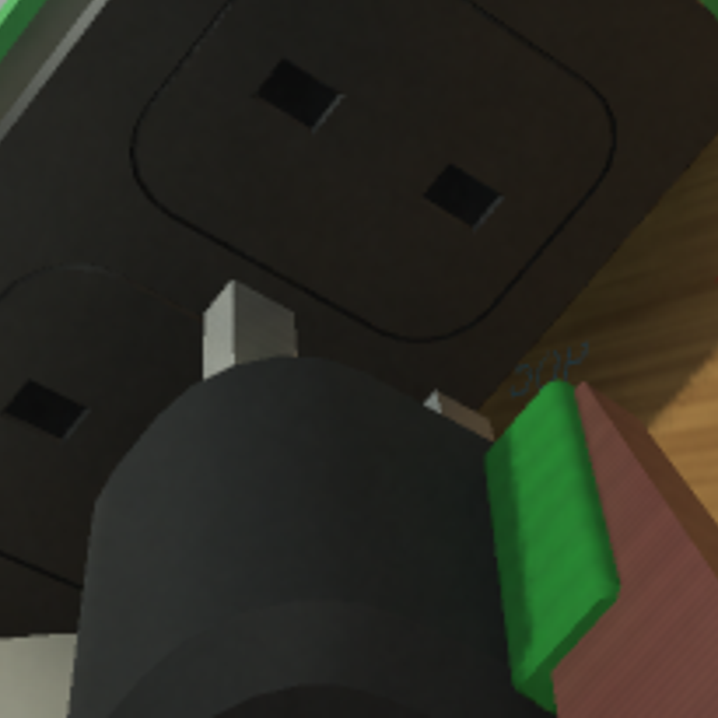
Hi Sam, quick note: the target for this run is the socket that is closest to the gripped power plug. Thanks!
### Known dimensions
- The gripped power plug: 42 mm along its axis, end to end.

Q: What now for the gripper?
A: Shift the gripped power plug 0.0068 m right and 0.0063 m towards the camera. Then guide it straight in.
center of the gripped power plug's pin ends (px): (351, 365)
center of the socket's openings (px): (382, 148)
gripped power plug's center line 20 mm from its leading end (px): (379, 551)
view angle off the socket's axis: 31°
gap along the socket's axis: 0.0239 m
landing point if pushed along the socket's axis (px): (329, 213)
